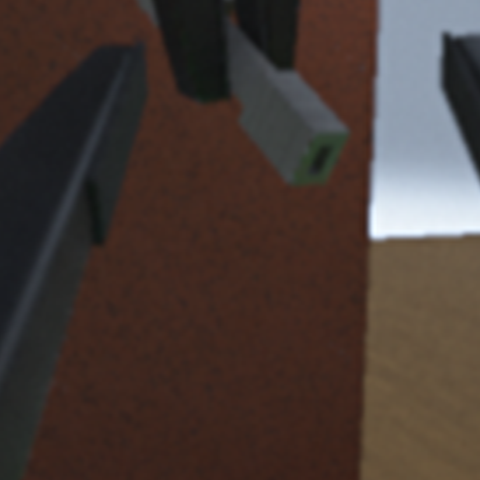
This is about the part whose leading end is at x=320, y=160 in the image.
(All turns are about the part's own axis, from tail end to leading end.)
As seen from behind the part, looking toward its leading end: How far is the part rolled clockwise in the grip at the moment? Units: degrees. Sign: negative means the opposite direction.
-12
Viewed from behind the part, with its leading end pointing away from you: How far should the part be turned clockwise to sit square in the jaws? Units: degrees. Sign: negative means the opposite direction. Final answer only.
12
